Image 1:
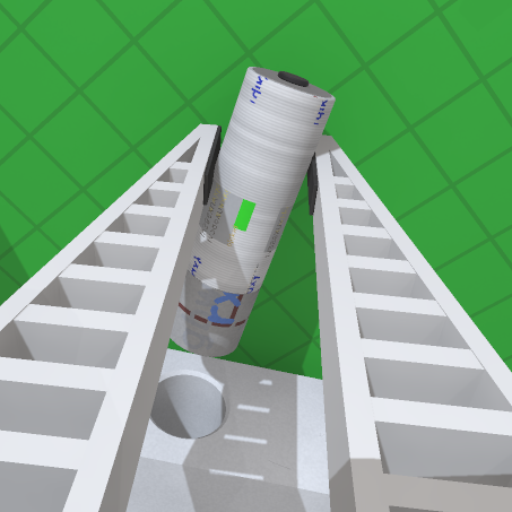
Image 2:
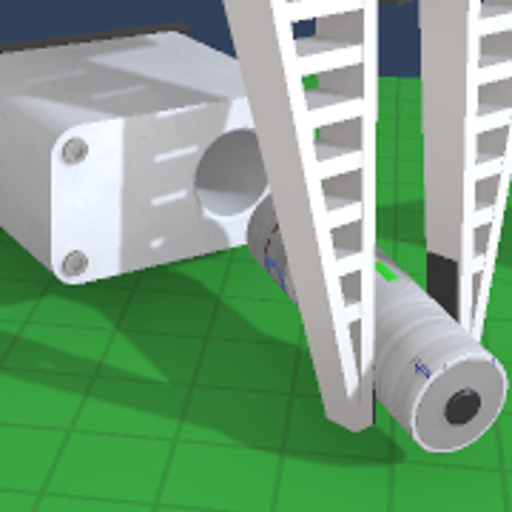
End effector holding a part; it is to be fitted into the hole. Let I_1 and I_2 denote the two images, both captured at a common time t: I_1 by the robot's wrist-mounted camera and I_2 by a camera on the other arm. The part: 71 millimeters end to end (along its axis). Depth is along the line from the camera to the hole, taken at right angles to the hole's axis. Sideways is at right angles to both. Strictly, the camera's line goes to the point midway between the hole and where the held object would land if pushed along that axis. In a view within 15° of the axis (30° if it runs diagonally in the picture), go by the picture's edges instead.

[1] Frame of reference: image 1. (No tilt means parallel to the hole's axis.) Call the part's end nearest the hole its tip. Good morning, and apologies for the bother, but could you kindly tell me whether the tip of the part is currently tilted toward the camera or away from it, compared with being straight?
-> Toward

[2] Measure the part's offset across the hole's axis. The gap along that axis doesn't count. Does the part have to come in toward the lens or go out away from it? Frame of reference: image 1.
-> in

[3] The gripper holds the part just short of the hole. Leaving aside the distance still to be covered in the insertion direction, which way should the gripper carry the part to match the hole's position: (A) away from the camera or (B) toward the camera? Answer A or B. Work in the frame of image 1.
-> B

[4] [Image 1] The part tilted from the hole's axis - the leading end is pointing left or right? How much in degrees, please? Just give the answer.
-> left, 8°

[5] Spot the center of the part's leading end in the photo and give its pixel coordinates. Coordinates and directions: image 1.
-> (200, 330)

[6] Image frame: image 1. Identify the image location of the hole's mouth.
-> (188, 401)

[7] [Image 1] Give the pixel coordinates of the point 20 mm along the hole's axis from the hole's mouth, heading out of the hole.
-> (198, 346)

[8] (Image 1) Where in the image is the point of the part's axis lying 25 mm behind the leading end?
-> (230, 251)

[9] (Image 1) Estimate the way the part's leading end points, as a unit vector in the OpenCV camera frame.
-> [-0.32, 0.89, 0.32]

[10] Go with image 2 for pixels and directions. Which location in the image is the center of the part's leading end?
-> (287, 225)

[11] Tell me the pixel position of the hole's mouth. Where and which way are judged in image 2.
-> (236, 174)

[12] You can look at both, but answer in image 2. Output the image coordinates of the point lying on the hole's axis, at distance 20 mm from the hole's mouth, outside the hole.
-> (284, 203)

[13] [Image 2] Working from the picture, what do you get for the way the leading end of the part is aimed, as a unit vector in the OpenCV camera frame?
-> [-0.43, -0.34, 0.84]

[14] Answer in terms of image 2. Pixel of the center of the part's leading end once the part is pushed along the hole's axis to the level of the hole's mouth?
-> (237, 194)

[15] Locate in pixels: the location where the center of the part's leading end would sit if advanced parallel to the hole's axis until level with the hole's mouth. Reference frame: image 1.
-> (189, 387)

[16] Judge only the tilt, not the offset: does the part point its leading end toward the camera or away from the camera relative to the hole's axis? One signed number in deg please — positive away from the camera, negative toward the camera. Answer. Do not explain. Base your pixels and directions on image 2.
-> 3
